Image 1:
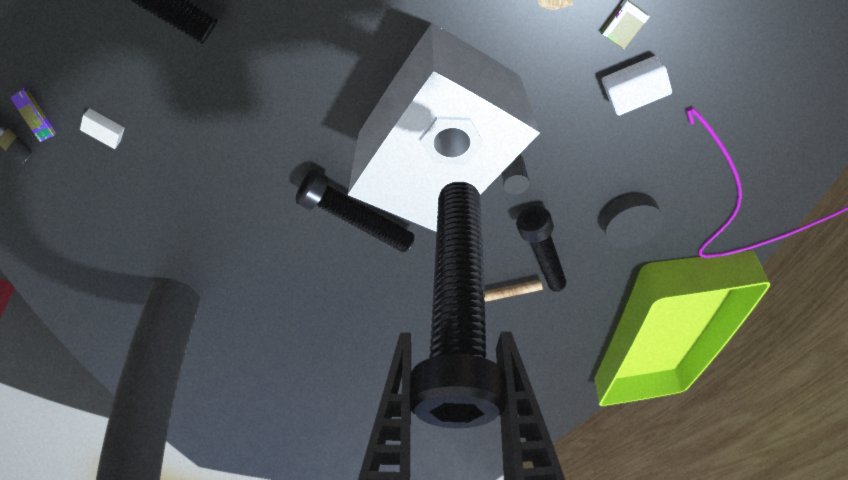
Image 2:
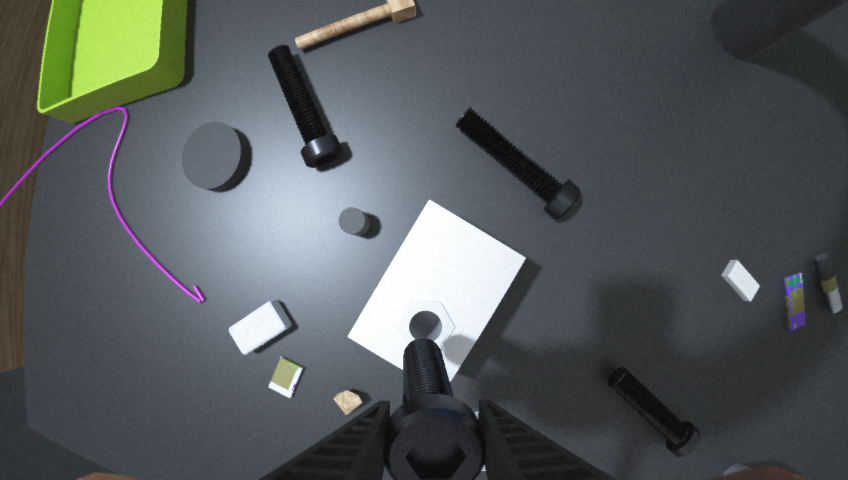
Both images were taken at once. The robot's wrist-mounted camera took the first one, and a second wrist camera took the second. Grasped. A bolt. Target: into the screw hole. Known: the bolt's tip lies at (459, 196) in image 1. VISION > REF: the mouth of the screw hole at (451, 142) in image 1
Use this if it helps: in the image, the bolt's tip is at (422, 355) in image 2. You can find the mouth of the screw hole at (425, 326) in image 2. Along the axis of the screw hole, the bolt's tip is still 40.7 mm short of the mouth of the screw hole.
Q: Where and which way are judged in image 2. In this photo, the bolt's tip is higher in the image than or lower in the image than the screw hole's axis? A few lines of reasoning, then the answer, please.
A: Leading end at (422, 355), screw hole at (425, 326)
Gap along the axis ≈ 40.7 mm
Pushed straight in, it lands at (424, 337)
Its miss has a component of 10.4 px down in the image
Scale that way ≈ 1.96 px/mm
Offset = 10.4 / 1.96 = 5.3 mm
Answer: Lower

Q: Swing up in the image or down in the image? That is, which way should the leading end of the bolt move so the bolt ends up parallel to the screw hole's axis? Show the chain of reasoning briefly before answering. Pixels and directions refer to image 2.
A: Leading end at (422, 355)
50 mm back along its center line: (428, 401)
If it were straight, that would be at (418, 391)
The difference has a component of 10.6 px down in the image
At about 3.07 px/mm, that's 10.6 / 3.07 = 3.5 mm
Its rear end leans asin(3.5 / 50) = 4° that way, so its leading end points up in the image
Answer: Down

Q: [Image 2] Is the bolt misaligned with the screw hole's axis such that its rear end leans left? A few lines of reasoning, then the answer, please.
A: Leading end at (422, 355)
50 mm back along its center line: (428, 401)
If it were straight, that would be at (418, 391)
The difference has a component of 9.6 px right
At about 3.29 px/mm, that's 9.6 / 3.29 = 2.9 mm
Its rear end leans asin(2.9 / 50) = 3° that way, so its leading end points left
Answer: No
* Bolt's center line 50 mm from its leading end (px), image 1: (458, 304)
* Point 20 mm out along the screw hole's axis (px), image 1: (454, 171)
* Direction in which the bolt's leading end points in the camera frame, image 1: [0.06, -0.71, 0.71]
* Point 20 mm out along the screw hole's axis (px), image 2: (424, 333)
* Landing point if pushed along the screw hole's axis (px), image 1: (454, 133)

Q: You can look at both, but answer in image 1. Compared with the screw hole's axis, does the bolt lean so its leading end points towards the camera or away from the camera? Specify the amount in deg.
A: Away, 4°

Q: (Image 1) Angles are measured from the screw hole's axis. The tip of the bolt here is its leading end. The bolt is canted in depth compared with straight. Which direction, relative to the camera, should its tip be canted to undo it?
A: Toward the camera
